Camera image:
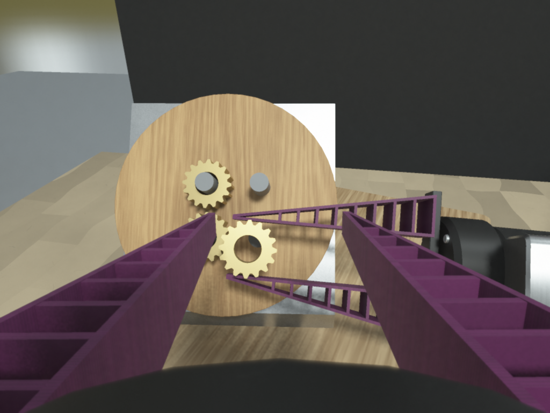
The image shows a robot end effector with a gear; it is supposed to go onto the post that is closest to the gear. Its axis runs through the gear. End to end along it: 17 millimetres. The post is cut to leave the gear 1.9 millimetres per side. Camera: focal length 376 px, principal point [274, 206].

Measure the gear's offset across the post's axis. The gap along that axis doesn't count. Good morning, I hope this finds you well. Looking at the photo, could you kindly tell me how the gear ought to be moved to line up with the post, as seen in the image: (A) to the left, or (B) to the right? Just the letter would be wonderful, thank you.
B
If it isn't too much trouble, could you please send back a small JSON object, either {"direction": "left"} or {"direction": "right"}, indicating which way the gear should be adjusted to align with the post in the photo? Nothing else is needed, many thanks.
{"direction": "right"}
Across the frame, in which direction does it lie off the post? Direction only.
left
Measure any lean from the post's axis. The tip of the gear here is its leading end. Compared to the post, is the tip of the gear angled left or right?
Left.
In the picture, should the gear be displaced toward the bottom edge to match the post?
No
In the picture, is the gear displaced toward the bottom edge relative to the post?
Yes
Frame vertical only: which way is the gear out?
Toward the bottom
